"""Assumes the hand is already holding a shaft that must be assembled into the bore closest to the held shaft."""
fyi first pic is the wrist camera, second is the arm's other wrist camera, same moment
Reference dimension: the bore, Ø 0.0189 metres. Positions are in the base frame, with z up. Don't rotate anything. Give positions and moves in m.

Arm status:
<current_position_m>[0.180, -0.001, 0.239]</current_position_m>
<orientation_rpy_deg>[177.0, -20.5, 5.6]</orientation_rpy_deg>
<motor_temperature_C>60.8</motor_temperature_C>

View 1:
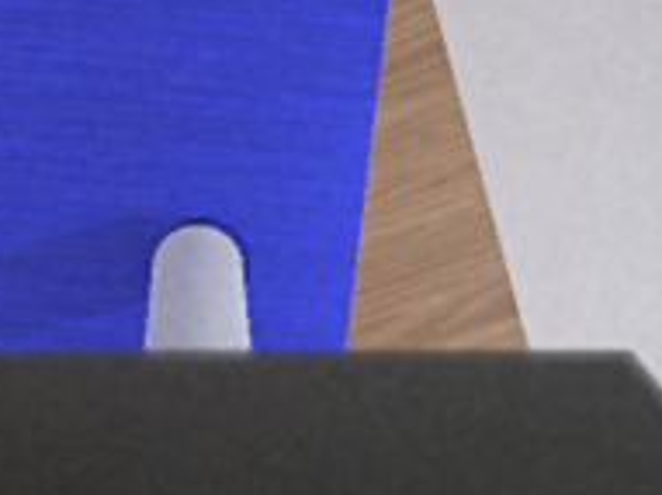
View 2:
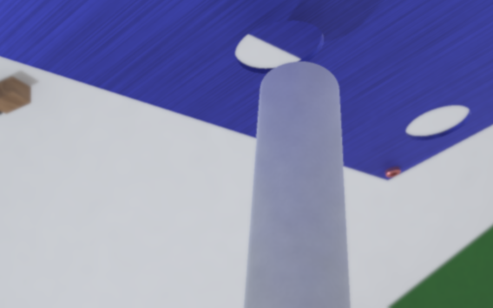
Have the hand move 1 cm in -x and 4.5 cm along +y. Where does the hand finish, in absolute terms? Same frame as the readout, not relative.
[0.170, 0.044, 0.239]
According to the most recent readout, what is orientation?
[177.0, -20.5, 5.6]
